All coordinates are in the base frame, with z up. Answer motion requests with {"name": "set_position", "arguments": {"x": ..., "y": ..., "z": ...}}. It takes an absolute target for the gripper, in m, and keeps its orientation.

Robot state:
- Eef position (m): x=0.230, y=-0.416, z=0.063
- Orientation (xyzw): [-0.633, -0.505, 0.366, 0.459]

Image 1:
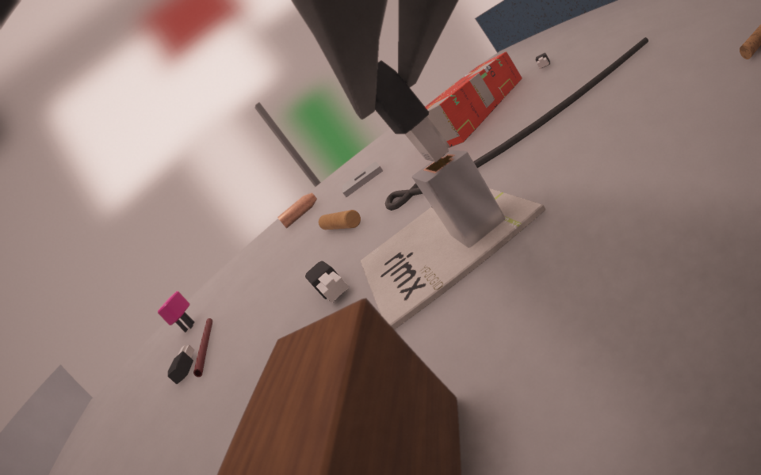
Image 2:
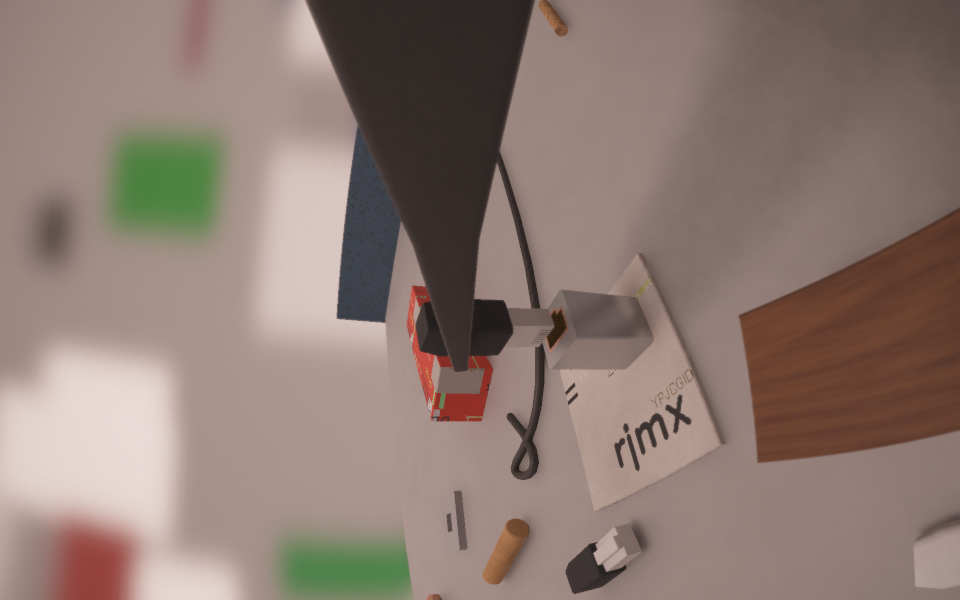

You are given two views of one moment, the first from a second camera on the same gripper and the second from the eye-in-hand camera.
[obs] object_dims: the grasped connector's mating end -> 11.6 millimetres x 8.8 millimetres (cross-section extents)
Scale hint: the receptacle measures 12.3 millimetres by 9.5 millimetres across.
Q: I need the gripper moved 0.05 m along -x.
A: {"name": "set_position", "arguments": {"x": 0.180, "y": -0.416, "z": 0.063}}
